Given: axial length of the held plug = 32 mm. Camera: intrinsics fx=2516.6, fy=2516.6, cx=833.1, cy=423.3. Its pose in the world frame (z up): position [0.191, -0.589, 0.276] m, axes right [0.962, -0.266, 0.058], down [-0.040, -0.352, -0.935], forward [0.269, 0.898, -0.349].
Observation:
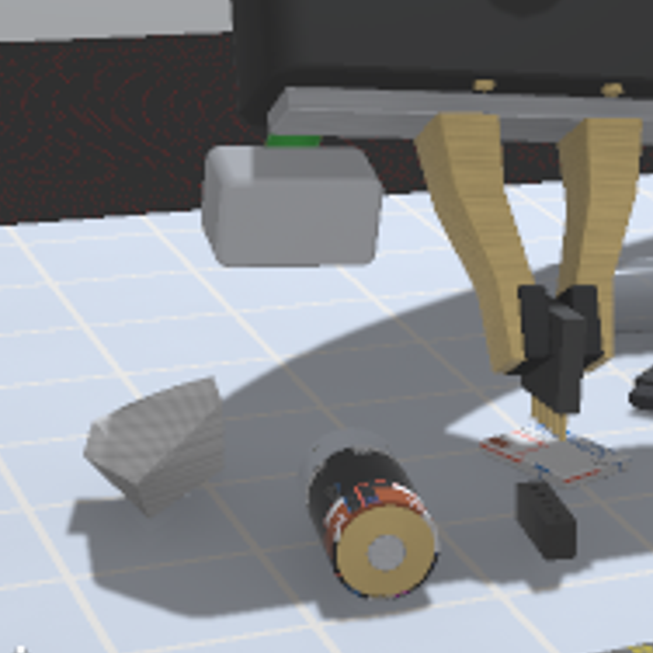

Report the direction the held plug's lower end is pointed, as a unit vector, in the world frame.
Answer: [-0.07, -0.09, -0.99]
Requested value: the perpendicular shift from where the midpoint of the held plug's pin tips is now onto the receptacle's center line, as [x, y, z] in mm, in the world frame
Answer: [-0.1, 0.0, 0.0]
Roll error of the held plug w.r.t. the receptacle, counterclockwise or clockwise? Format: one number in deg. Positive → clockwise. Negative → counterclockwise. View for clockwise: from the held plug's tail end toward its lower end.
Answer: -4
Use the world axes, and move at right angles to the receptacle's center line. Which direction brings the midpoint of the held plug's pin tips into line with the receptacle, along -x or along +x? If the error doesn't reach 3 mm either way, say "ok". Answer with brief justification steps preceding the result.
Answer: Move right ≈ -0.1 mm, along [0.99, -0.17, 0.00]
Move farther from the camera ≈ 0.0 mm, along [0.17, 0.99, 0.00]
x: -0.1 × 0.99 + 0.0 × 0.17 = -0.1 mm
Final answer: ok
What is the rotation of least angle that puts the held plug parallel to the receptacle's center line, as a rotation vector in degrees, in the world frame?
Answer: [5, -4, 0]
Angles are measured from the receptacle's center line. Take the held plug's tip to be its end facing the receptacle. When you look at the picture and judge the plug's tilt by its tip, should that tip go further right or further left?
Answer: The tip should go further right.
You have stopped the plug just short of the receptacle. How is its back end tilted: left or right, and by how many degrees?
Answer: Right, 3°
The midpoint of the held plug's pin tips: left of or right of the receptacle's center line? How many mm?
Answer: right, 0.1 mm
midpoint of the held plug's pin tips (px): (547, 428)
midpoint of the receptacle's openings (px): (546, 501)
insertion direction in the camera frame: [-0.06, 0.94, 0.35]
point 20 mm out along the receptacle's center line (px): (547, 428)
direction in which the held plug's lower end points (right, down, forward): [-0.10, 0.96, 0.25]
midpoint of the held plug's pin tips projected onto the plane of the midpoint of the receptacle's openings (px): (546, 501)
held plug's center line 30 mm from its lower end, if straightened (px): (550, 315)
